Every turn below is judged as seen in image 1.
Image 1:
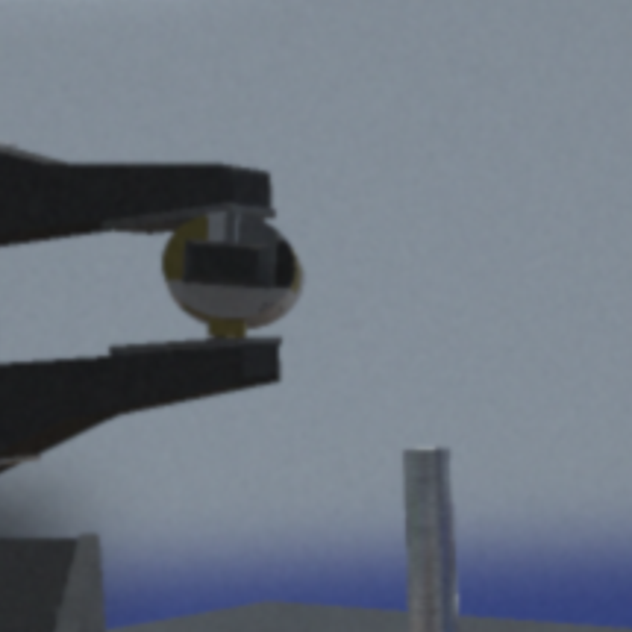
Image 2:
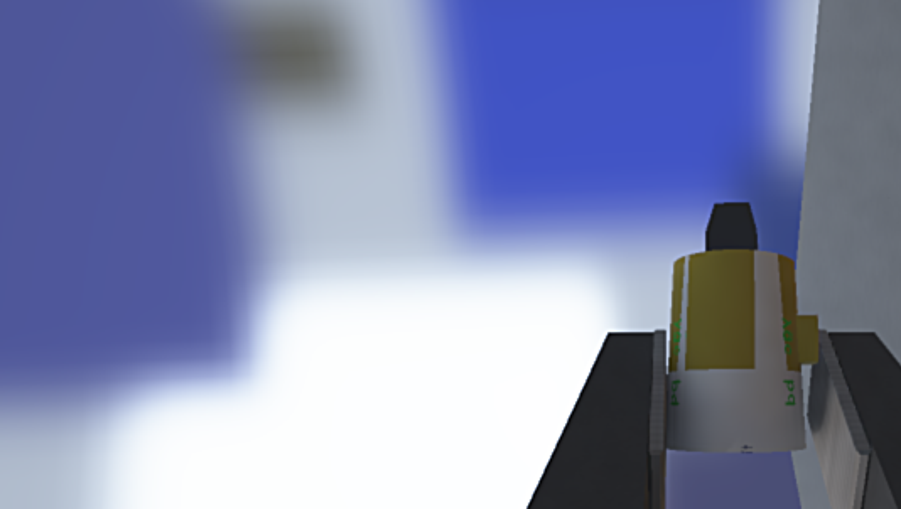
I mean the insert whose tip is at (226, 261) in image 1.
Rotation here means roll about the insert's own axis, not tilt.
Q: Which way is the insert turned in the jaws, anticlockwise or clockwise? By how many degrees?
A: Clockwise, 7°
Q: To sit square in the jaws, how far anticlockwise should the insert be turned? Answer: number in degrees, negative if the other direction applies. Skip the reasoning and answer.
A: 7
